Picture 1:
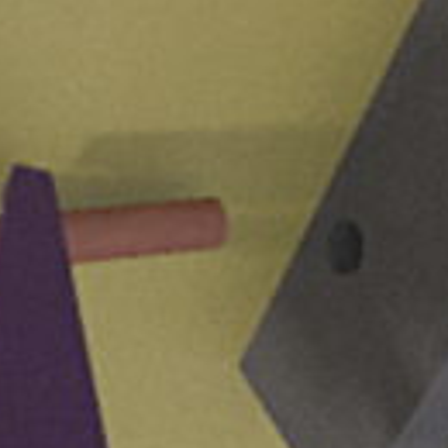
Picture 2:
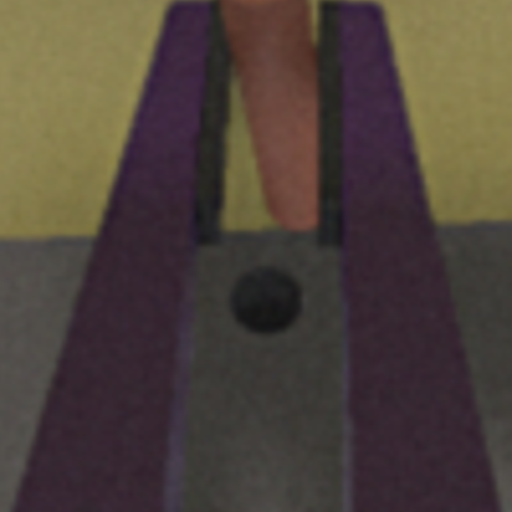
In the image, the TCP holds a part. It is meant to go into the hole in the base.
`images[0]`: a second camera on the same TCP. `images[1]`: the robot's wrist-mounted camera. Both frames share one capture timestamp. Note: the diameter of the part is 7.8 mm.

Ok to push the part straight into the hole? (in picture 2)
No. Swing the part's rear end 4.4° to the right and 3.6° further from the camera, pivoting on its tip. Move the part 3.9 mm to the left and 0.8 mm nearer to the camera. Then push it straight in.
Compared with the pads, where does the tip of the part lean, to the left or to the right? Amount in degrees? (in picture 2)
4.4° right
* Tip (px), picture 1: (213,223)
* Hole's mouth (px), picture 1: (344,247)
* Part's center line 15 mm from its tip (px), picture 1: (124,231)
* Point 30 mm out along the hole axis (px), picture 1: (179,246)
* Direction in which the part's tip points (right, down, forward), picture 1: [0.93, -0.09, 0.37]
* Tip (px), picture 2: (299,196)
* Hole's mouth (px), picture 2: (266,300)
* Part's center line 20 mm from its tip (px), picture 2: (285,114)
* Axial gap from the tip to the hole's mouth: 25.4 mm
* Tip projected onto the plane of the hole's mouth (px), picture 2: (298,294)
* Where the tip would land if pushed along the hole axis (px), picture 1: (353,225)
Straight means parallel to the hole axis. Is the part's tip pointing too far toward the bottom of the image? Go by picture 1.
No
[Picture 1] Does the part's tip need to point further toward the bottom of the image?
Yes
